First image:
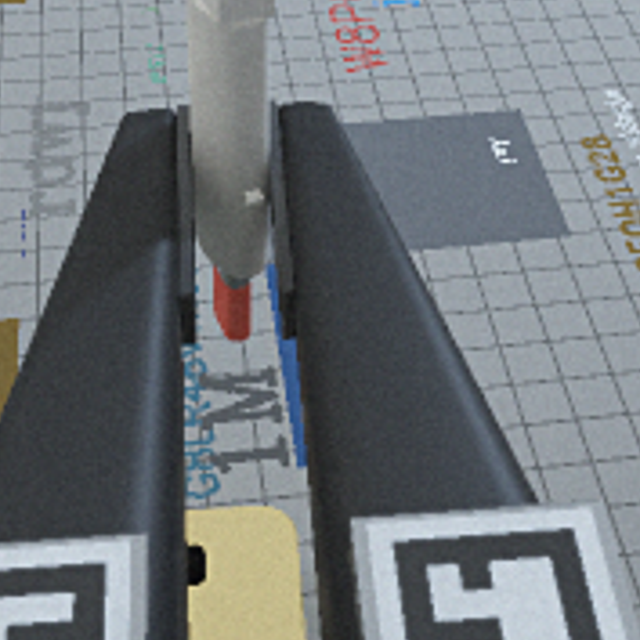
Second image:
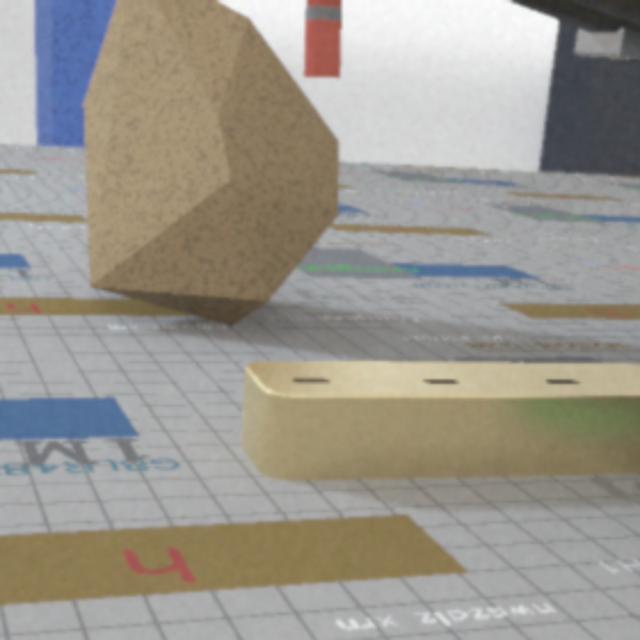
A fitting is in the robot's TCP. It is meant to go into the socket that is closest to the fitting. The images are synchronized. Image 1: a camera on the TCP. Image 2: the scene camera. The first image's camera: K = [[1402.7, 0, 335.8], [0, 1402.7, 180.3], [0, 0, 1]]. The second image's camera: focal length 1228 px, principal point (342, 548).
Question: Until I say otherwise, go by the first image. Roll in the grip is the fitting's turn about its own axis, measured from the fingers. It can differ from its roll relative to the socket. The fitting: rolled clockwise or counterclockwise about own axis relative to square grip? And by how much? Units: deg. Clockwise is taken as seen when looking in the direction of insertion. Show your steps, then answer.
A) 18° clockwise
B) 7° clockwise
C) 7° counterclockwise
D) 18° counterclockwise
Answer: Across its tip, its midline runs from (220, 327) to (244, 320)
Square in the fingers, that would run from (219, 324) to (245, 323)
So it's rolled about 18° counterclockwise
So: D
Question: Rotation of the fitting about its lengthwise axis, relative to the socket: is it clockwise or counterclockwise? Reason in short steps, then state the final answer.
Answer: Across its tip, its midline runs from (220, 327) to (244, 320)
Matched to the socket, that would run from (219, 324) to (245, 323)
So it's rolled about 17° counterclockwise
So: counterclockwise
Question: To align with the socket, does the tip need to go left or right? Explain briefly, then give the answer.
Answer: Tip at (232, 324), socket at (193, 564)
Gap along the axis ≈ 46.8 mm
Pushed straight in, it lands at (243, 563)
Its miss has a component of 49.4 px right
Scale that way ≈ 7.45 px/mm
Offset = 49.4 / 7.45 = 6.6 mm
So: left
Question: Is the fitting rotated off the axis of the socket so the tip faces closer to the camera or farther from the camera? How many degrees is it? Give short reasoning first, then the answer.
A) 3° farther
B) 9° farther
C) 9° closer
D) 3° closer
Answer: If it were straight, the fitting would be seen about 43° from end-on
It's seen about 46° from end-on
Its upper end leans 46 - 43 = 3° farther from the camera, so its tip points closer to the camera
So: D
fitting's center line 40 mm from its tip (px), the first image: (227, 23)
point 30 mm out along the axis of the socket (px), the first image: (181, 421)
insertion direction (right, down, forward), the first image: [-0.02, 0.76, 0.65]
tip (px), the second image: (322, 77)
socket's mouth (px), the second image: (311, 380)
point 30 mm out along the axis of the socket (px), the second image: (324, 193)
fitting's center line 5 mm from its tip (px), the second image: (322, 43)
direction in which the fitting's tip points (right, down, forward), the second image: [-0.03, 0.93, 0.36]
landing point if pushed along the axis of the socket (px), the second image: (303, 370)
